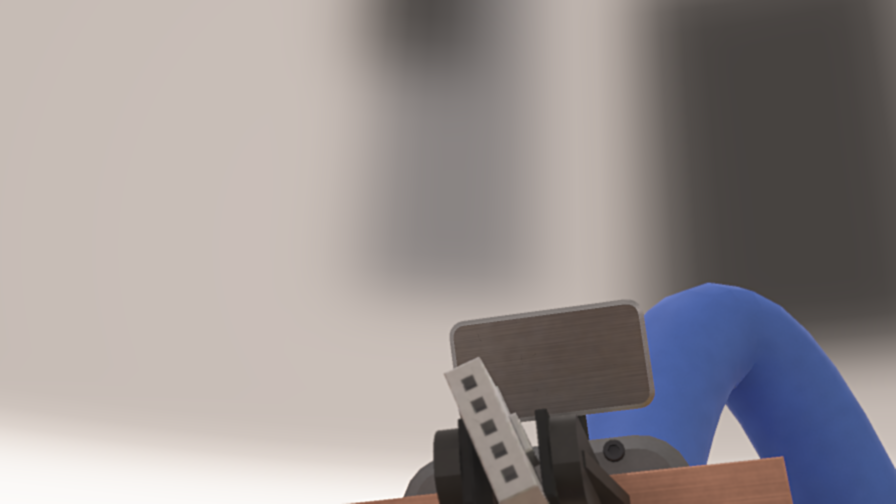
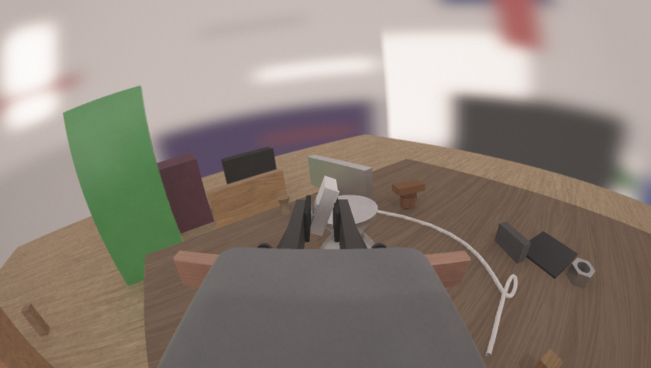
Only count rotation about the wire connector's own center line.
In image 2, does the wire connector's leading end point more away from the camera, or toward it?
away
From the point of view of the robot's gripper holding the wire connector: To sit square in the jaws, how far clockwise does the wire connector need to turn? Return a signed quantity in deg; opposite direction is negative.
-19
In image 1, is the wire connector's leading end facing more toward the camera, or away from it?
toward
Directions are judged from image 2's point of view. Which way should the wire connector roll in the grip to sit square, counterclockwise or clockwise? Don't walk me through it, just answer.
counterclockwise
